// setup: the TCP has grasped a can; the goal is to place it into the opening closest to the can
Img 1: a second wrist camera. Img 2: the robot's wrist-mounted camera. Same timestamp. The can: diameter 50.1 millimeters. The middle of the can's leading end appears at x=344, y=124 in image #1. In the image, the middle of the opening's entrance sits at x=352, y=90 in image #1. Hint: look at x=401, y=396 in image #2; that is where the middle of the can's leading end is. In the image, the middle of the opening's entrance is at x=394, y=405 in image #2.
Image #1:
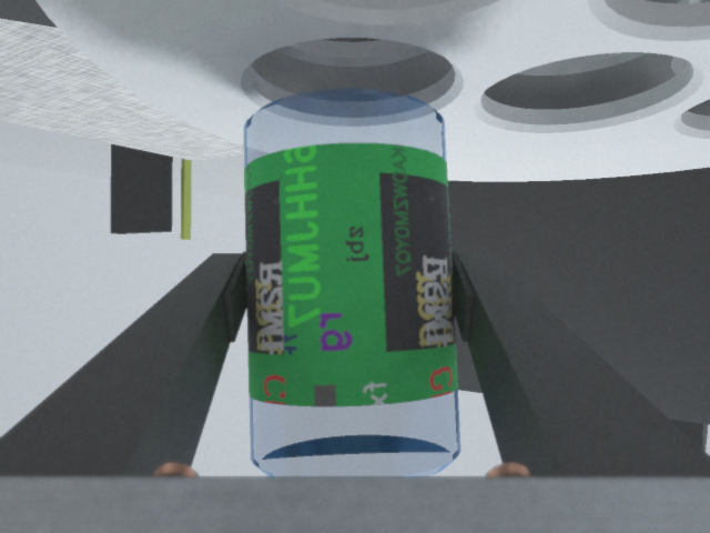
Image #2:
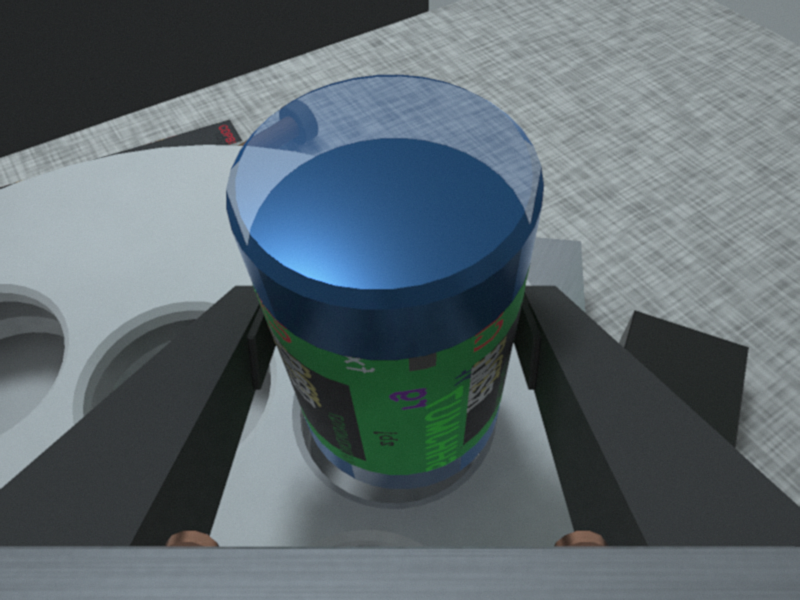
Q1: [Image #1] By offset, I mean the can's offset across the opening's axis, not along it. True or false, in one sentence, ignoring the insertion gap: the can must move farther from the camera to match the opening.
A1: True, it must move farther from the camera.

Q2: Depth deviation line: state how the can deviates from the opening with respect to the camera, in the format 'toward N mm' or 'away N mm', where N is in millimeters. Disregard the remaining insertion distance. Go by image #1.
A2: toward 1.6 mm

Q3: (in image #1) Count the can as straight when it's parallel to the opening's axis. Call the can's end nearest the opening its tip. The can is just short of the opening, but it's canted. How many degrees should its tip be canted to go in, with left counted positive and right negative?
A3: -2.1°

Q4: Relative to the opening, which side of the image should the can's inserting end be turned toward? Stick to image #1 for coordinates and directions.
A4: Right

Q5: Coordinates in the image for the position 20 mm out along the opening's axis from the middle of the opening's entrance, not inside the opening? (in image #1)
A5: x=352, y=167

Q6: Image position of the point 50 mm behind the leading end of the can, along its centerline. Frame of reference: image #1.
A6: x=351, y=323

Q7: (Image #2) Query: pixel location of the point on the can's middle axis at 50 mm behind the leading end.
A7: x=392, y=286

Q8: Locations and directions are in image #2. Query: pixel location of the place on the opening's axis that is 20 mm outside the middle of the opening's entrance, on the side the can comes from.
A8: x=393, y=371

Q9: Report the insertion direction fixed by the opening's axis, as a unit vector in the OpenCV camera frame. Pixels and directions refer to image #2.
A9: [0.00, 0.56, 0.83]

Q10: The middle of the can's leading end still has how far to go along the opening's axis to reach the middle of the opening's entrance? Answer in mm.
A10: 9.4 mm

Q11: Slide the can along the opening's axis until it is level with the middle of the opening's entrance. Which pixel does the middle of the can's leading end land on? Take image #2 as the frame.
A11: x=401, y=411

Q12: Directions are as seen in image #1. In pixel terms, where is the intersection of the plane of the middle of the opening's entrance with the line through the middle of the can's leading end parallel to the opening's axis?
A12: x=344, y=88
